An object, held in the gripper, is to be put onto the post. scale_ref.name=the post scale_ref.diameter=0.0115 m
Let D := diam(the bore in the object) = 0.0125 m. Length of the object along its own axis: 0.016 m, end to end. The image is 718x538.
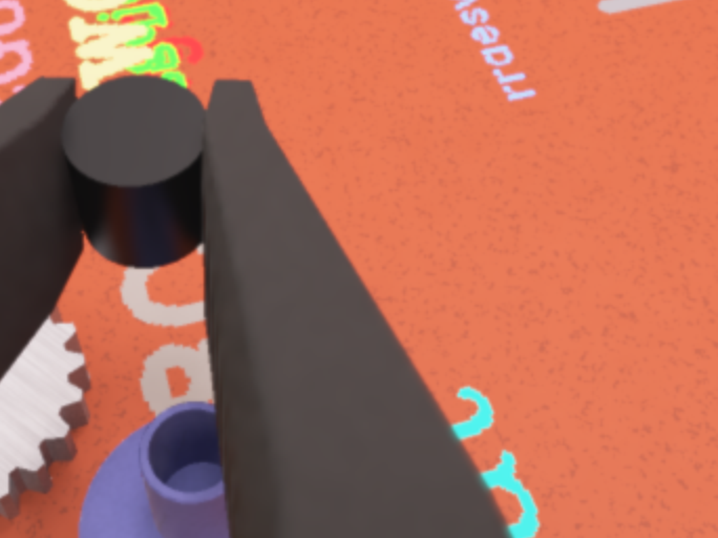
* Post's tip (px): [192, 449]
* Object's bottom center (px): [148, 214]
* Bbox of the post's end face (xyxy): [138, 400, 246, 502]
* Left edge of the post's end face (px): [138, 460]
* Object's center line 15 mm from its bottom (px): [136, 134]
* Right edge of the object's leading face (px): [213, 203]
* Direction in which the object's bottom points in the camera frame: [0.00, 0.63, 0.78]
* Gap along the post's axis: 0.0024 m
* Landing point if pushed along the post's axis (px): [150, 226]

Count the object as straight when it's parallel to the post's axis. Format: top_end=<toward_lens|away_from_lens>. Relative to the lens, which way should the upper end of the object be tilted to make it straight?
top_end=away_from_lens

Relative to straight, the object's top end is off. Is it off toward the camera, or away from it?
toward

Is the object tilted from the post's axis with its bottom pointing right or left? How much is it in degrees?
Left, 1°

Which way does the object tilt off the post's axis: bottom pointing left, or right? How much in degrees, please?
Left, 1°

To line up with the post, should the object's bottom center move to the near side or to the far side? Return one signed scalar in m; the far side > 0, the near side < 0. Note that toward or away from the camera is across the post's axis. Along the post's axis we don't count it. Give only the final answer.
-0.0301

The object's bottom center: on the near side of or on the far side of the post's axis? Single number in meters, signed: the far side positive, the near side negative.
0.0301
